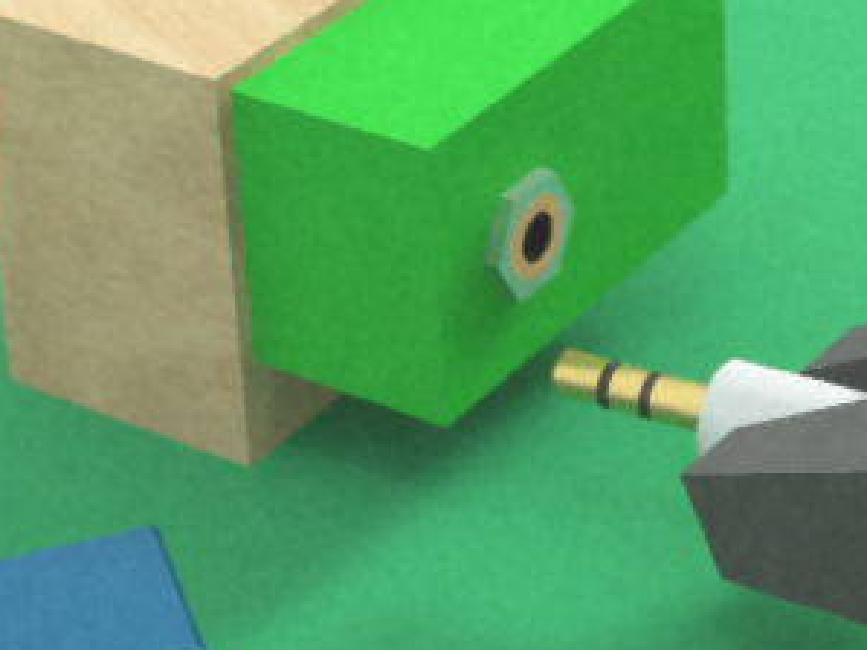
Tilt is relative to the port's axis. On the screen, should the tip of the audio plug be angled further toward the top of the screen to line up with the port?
Yes
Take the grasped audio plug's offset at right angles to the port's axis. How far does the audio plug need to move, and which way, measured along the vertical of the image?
9.0 mm toward the top
